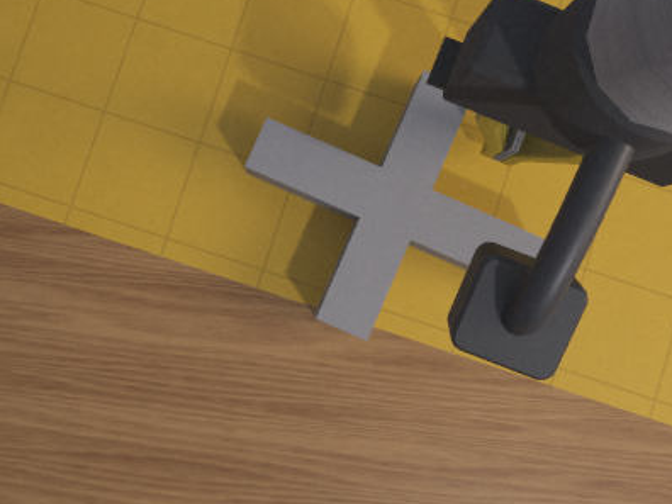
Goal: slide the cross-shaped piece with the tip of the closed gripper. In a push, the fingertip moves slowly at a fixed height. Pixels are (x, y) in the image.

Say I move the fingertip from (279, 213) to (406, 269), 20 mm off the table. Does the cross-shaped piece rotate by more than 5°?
Yes
